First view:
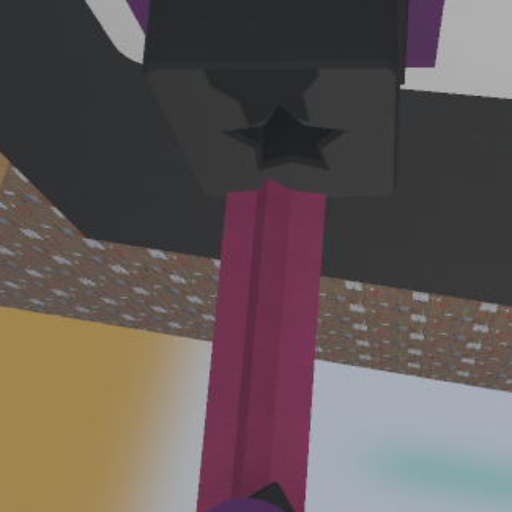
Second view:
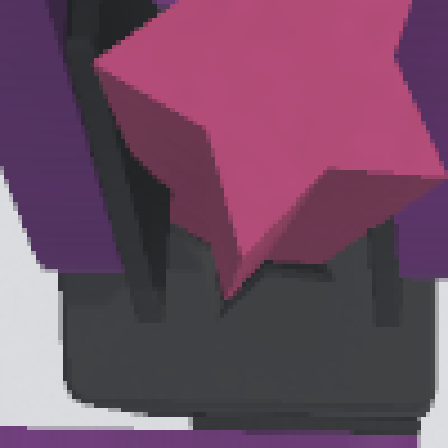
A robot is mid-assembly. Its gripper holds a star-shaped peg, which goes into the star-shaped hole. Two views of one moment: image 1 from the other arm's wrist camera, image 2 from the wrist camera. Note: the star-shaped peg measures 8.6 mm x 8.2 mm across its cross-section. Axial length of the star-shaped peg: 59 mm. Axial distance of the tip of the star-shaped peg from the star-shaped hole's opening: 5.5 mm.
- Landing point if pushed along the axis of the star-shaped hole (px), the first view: (281, 145)
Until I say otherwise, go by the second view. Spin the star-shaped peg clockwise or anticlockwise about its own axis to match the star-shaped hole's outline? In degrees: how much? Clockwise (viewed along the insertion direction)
Clockwise, 3°
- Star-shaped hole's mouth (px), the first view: (286, 142)
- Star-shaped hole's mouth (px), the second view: (247, 213)
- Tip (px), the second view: (246, 211)
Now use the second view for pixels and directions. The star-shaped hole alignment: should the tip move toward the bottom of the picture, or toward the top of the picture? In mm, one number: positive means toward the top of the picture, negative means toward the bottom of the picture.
+1
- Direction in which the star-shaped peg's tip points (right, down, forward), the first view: [0.05, -0.98, 0.19]
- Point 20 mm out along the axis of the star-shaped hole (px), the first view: (278, 356)
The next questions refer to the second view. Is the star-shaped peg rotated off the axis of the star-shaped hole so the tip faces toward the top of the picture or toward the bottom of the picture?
Up
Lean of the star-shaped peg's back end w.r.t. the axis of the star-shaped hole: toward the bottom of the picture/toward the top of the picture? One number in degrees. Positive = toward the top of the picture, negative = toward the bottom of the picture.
-3
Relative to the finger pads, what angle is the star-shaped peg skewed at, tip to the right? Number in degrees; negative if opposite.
-8
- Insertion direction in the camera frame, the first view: [-0.01, -0.96, 0.29]
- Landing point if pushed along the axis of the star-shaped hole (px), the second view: (254, 223)
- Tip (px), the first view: (279, 199)
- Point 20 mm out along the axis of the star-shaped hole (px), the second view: (209, 158)
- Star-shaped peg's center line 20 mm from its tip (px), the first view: (261, 427)
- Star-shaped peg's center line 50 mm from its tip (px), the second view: (275, 101)
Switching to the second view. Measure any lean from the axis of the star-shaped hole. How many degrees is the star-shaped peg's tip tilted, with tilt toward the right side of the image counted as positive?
-6°
